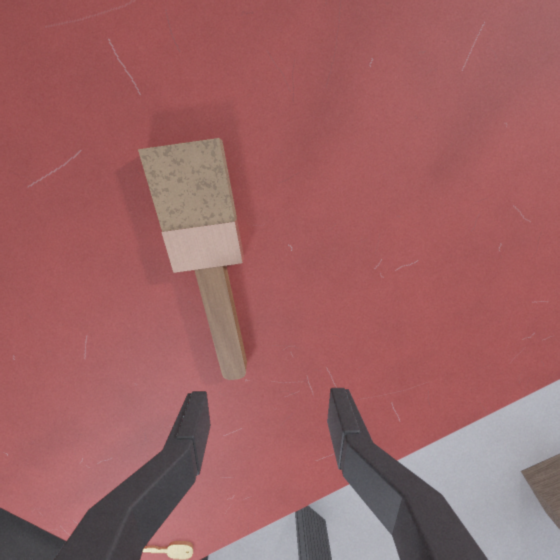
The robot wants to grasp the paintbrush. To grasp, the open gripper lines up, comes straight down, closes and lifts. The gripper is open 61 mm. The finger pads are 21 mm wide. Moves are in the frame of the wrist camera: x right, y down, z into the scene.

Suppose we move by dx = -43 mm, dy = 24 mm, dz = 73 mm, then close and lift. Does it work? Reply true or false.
false

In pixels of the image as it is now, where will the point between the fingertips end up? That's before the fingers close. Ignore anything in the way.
(217, 394)

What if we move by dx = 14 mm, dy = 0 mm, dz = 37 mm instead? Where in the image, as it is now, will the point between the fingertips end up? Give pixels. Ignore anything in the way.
(292, 380)

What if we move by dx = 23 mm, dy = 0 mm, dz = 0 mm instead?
(314, 406)
